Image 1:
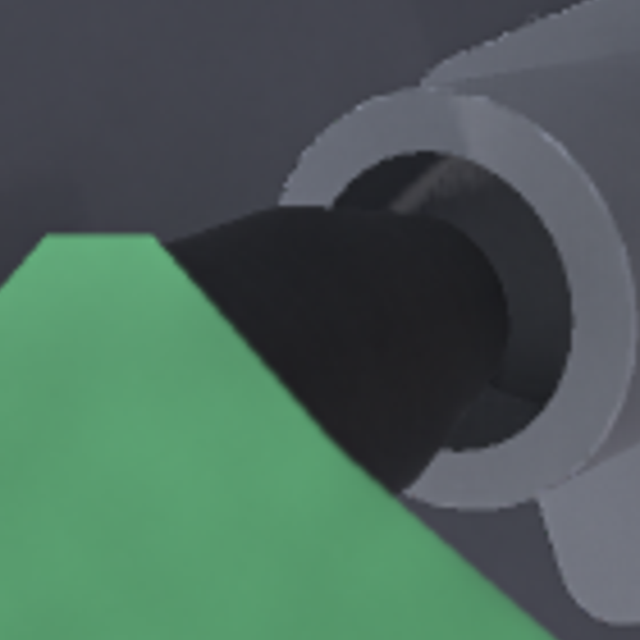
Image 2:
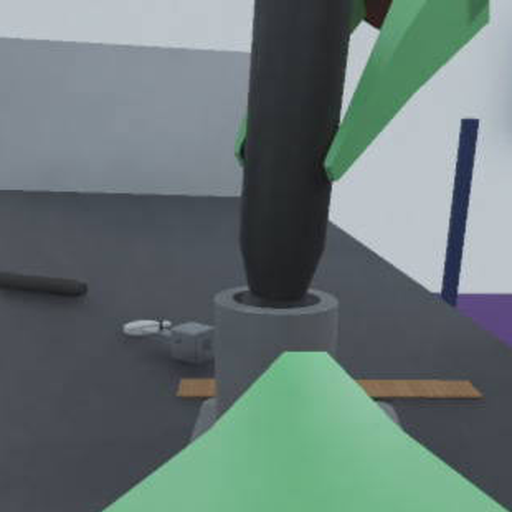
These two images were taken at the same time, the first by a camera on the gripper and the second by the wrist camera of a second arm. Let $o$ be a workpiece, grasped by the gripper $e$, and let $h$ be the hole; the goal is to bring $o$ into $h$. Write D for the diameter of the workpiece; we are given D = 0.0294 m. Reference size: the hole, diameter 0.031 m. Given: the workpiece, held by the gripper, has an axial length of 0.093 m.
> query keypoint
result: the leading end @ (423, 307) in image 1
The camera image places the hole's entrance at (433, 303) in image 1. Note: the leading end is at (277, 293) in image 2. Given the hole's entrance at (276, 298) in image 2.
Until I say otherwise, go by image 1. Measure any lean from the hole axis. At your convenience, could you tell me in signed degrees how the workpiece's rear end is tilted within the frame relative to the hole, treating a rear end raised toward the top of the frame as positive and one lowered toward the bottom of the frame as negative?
-4°
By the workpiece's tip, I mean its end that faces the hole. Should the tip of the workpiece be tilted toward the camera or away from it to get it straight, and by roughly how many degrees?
Away from the camera, 3°
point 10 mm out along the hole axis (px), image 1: (375, 322)
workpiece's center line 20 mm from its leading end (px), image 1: (298, 365)
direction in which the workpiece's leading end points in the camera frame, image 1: [0.71, -0.26, 0.65]
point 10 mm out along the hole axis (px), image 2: (277, 269)
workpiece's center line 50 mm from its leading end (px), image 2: (291, 140)
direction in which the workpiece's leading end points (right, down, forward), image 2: [-0.11, 0.91, 0.40]
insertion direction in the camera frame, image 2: [-0.04, 0.93, 0.36]
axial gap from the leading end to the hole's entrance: 1.7 mm
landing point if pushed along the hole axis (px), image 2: (277, 298)
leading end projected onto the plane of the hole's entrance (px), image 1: (432, 304)
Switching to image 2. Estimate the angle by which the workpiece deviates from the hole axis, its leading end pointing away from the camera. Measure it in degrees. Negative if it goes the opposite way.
3
